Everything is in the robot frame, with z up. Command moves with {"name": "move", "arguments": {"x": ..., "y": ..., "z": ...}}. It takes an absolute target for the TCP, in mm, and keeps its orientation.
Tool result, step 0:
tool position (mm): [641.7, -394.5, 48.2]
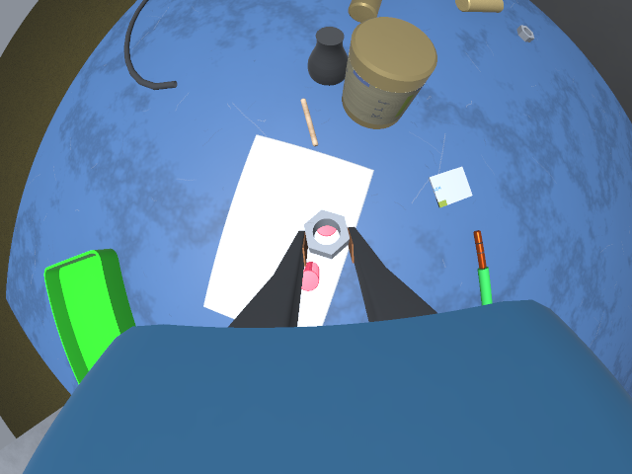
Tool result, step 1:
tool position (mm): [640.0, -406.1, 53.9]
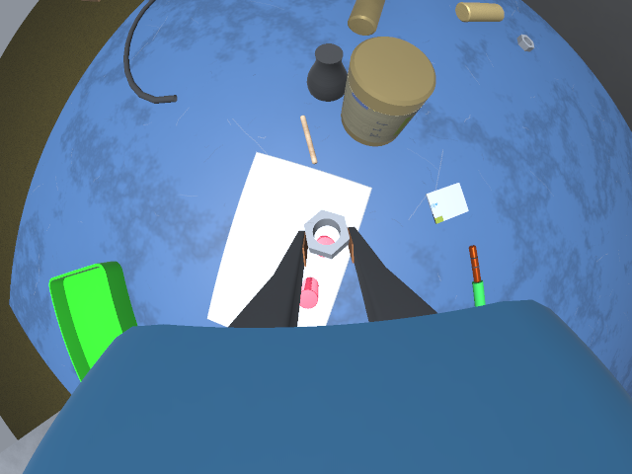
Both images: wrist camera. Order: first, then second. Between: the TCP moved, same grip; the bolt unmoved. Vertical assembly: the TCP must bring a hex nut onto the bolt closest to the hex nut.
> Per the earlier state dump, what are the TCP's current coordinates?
[640.0, -406.1, 53.9]

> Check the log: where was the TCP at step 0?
[641.7, -394.5, 48.2]
